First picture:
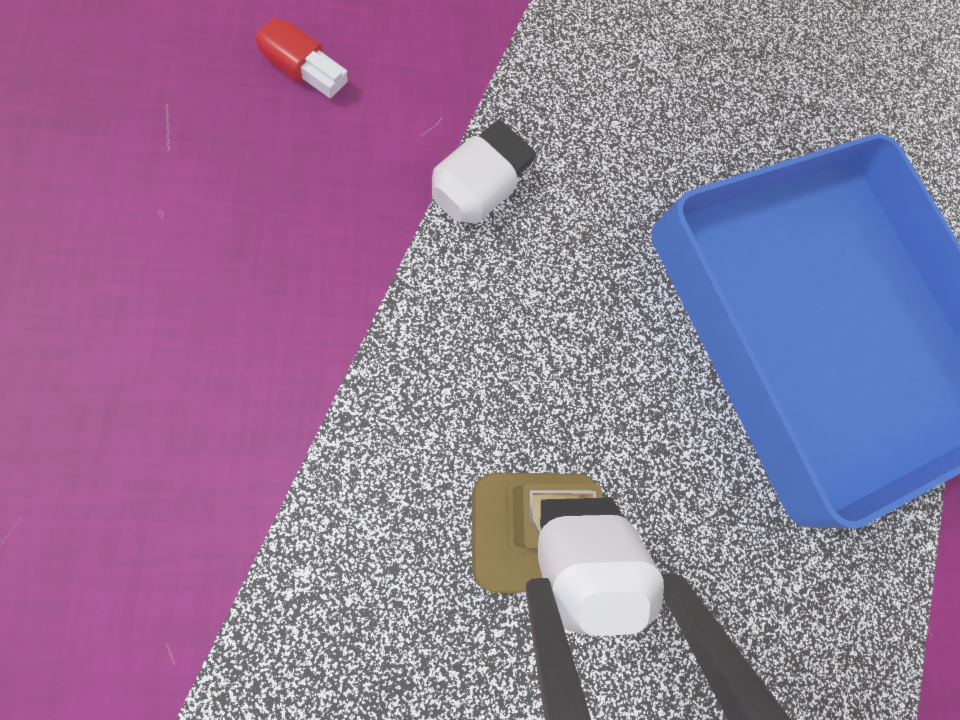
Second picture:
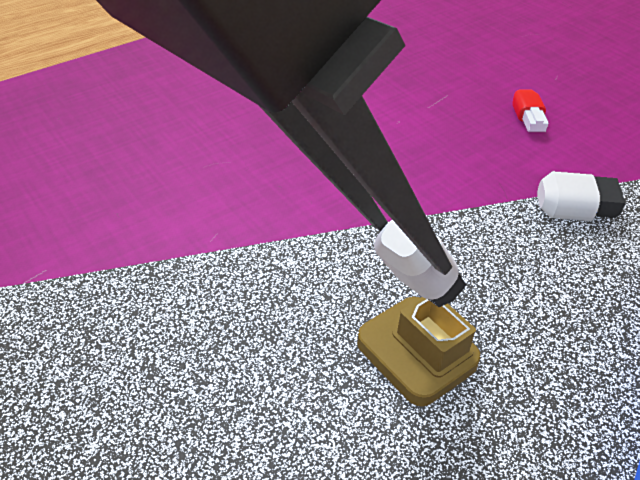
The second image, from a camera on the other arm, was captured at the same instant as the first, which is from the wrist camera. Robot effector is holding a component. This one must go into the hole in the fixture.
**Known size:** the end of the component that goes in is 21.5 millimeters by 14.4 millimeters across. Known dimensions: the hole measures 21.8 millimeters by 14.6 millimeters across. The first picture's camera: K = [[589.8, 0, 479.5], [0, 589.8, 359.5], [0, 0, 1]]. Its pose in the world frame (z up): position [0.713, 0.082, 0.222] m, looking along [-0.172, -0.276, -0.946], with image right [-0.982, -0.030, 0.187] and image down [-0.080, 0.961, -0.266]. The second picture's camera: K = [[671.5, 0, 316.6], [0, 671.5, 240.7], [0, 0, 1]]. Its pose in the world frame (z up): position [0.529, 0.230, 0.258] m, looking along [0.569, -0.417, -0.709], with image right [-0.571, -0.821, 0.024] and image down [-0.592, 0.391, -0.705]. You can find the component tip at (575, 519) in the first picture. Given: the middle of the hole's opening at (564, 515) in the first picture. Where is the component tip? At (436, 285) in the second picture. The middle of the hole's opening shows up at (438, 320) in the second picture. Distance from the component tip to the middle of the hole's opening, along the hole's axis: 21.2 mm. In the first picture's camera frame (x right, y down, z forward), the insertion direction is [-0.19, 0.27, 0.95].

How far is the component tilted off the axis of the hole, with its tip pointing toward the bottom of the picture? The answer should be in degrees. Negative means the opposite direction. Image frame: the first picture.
-30
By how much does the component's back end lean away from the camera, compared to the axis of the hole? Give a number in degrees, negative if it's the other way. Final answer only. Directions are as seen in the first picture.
-8
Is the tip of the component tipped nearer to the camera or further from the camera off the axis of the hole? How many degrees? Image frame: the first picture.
further, 8°
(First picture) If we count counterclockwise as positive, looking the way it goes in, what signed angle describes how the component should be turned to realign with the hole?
-3°
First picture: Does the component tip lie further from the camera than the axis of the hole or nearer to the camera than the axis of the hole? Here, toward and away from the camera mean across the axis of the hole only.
nearer
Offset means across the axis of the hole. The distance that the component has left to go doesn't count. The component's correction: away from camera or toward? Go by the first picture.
Away from the camera.
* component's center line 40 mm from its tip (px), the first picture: (611, 606)
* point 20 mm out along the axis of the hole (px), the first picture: (585, 514)
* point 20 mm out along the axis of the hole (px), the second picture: (445, 290)
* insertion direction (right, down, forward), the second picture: [-0.02, 0.71, 0.71]
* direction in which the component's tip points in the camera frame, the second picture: [0.45, 0.46, 0.77]
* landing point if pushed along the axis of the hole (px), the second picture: (429, 316)
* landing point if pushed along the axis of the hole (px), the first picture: (553, 520)
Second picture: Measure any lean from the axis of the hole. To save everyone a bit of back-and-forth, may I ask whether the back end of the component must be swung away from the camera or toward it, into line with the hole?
Away
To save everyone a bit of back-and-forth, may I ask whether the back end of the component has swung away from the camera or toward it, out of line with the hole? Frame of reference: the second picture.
Toward
